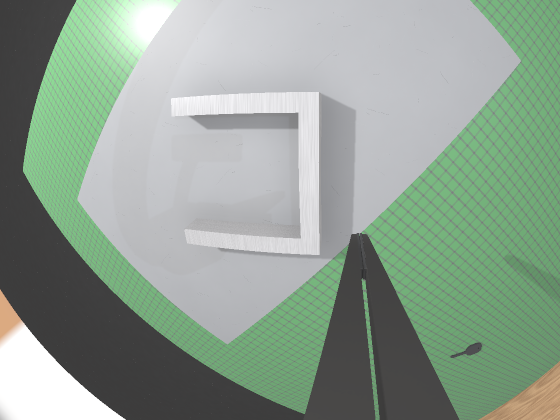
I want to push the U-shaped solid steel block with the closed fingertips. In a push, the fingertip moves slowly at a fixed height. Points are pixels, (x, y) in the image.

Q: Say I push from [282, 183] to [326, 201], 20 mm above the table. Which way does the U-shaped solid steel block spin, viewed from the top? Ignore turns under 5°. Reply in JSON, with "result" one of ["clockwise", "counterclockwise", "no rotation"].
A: {"result": "no rotation"}
